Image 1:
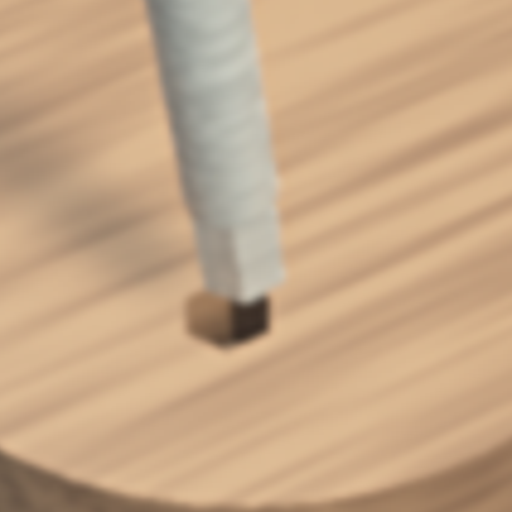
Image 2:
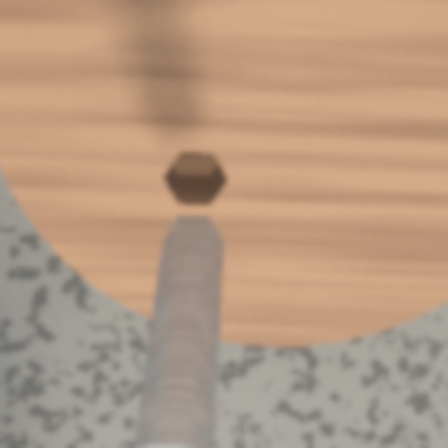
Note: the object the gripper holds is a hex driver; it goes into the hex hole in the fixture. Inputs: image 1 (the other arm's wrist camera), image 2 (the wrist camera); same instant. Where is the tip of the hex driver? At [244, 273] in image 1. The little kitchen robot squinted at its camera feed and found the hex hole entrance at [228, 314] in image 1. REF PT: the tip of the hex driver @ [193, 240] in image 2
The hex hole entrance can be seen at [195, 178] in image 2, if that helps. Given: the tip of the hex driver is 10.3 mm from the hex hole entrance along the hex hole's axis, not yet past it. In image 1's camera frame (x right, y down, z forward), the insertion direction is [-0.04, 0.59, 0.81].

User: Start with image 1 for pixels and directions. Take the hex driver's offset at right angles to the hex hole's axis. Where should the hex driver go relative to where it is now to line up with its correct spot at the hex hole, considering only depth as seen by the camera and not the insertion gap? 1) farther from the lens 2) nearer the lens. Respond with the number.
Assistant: 1
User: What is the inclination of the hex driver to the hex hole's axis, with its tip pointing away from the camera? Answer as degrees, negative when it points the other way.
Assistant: -3
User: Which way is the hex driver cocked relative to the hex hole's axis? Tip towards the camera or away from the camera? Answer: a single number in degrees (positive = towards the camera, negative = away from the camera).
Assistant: 3
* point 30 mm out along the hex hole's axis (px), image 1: [214, 86]
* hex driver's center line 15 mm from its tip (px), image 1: [223, 152]
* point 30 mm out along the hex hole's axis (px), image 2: [199, 283]
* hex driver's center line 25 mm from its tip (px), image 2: [186, 318]
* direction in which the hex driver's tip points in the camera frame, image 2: [0.04, -0.44, 0.90]
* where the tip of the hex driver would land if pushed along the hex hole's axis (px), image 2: [192, 206]
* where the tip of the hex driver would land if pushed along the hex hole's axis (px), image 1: [247, 345]
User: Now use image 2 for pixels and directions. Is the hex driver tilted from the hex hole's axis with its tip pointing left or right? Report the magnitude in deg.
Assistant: 3 degrees right
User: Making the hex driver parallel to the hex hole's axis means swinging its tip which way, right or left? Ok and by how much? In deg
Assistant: 3 degrees left
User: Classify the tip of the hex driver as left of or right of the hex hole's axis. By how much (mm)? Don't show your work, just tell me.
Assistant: 0 mm
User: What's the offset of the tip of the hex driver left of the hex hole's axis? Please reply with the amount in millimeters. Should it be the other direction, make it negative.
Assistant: 0
